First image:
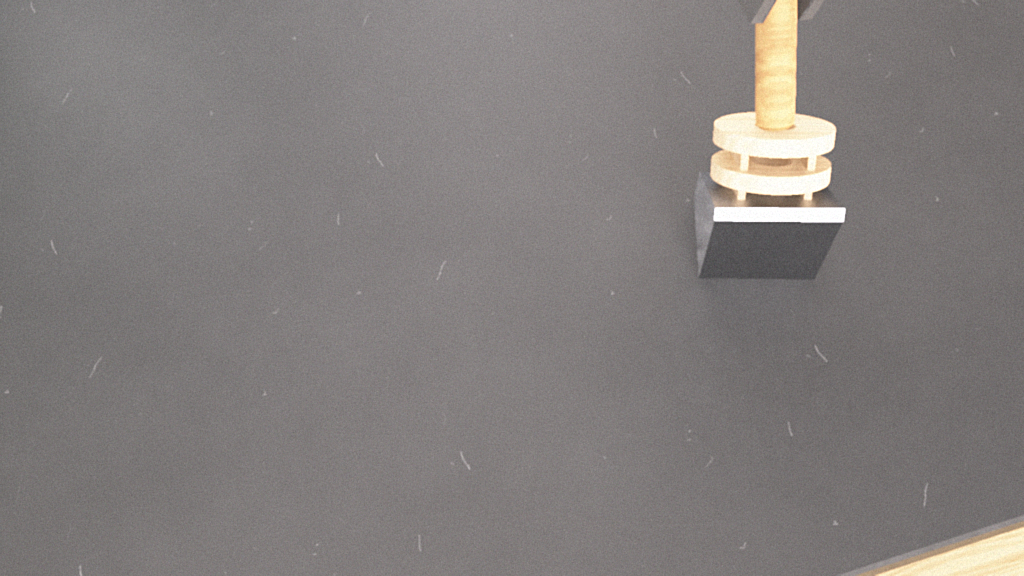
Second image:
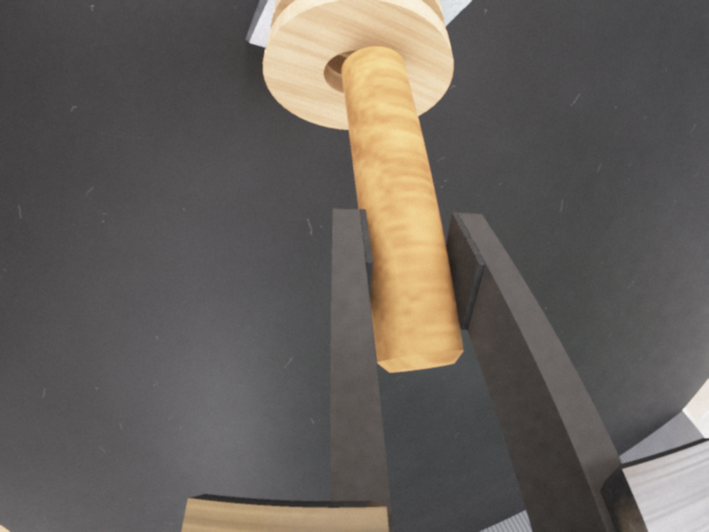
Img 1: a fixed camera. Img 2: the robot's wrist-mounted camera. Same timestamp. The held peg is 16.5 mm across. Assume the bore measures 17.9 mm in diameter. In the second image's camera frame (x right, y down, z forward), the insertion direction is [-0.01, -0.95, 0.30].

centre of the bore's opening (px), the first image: [775, 125]
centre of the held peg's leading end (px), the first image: [774, 126]
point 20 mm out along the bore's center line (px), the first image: [779, 79]
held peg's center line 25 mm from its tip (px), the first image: [775, 69]
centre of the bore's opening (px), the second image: [356, 74]
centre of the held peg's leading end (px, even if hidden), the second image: [372, 64]
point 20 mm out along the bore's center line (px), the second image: [356, 131]
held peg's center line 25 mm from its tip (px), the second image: [386, 139]
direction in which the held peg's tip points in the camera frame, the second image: [-0.11, -0.95, 0.30]
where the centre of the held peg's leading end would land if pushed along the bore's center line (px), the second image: [372, 62]
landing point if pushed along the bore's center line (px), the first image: [774, 128]

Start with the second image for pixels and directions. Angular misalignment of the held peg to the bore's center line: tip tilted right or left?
left

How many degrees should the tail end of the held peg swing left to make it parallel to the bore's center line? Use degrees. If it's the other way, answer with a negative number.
6

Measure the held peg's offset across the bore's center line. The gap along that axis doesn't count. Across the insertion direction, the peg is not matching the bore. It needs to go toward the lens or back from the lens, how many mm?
Back from the lens, 4.5 mm.

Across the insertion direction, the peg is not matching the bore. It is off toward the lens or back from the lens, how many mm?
Toward the lens, 4.5 mm.

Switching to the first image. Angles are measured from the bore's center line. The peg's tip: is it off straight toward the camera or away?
Away, by 4°.

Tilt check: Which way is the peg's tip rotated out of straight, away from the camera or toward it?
The tip is rotated 4° away from the camera.
